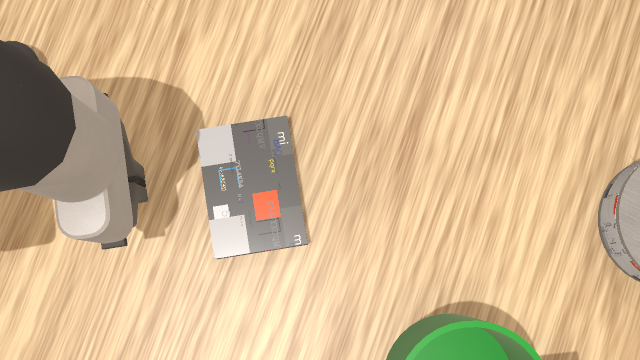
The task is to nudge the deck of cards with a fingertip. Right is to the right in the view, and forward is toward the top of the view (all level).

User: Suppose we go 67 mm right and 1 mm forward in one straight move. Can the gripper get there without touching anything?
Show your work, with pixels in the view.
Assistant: Path of the gripper's tip: [134, 185] to [239, 184]
Height above the table: 9 mm to 9 mm
After 39 mm, a finger hits the deck of cards at [203, 196].
Answer: No
